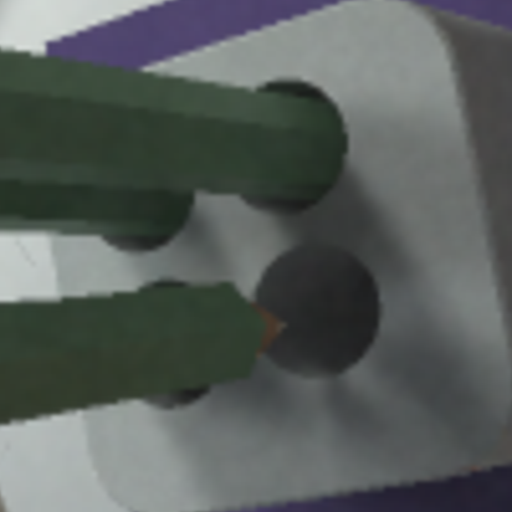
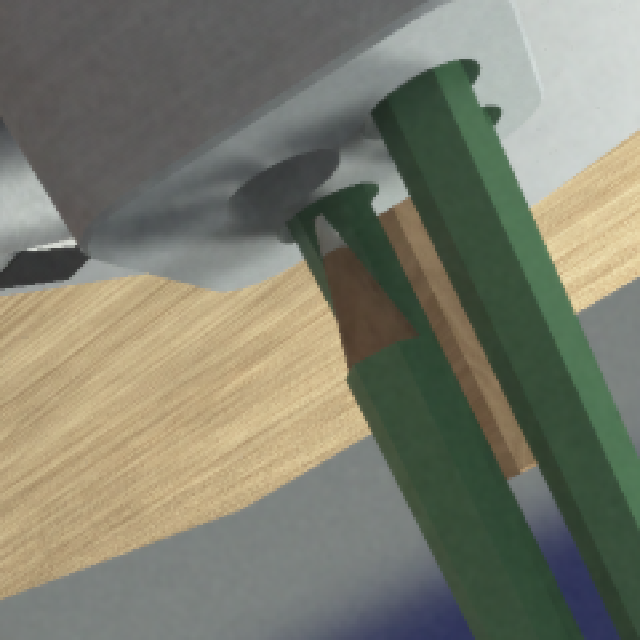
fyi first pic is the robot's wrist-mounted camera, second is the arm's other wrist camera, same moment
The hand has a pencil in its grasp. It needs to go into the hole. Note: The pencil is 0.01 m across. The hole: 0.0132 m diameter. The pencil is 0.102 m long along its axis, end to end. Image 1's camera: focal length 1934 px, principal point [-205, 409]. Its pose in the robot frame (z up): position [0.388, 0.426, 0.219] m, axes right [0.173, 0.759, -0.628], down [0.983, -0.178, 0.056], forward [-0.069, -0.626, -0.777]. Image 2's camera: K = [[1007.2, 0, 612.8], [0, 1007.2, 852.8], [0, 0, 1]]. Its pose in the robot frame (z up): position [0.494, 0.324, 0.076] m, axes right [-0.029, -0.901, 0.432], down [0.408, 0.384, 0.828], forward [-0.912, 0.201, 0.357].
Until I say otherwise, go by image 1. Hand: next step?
Tilt the pencil's rear end 2 degrees toward the top of the picture, pivoting on its leading end. Shift the pencil 1 mm toward the top of the picture and 2 mm nearer to the camera. Then guide it straight in.
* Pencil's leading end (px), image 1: [279, 325]
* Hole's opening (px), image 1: [314, 310]
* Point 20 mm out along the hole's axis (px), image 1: [220, 314]
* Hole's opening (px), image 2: [282, 186]
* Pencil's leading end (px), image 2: [318, 217]
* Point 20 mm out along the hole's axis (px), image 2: [384, 383]
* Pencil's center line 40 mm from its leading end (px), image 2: [497, 587]
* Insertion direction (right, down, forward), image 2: [-0.43, -0.83, -0.36]
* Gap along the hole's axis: 4 mm
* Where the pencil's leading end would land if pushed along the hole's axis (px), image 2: [296, 174]
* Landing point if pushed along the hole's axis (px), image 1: [297, 324]
